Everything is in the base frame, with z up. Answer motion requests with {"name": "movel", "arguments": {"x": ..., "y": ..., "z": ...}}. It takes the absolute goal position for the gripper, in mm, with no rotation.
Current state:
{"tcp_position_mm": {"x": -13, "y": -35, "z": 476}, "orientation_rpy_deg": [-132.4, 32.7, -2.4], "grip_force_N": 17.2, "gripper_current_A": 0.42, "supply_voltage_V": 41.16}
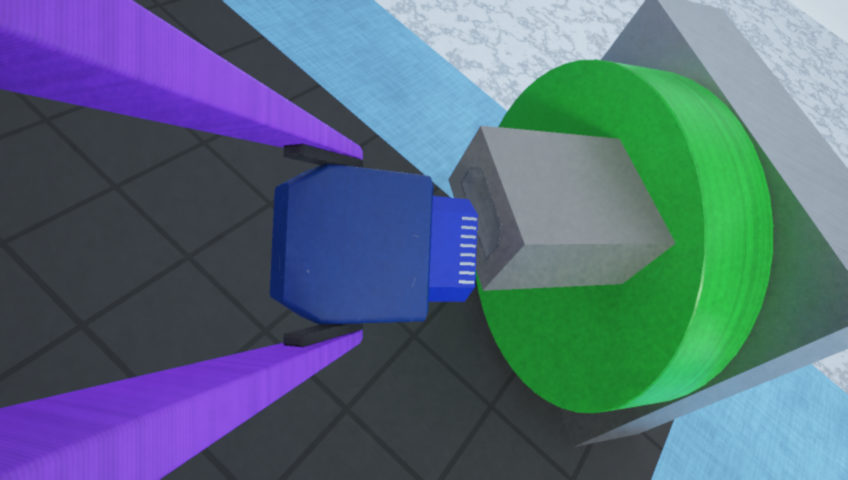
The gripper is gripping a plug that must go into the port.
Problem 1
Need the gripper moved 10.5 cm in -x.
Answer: {"name": "movel", "arguments": {"x": -118, "y": -35, "z": 476}}
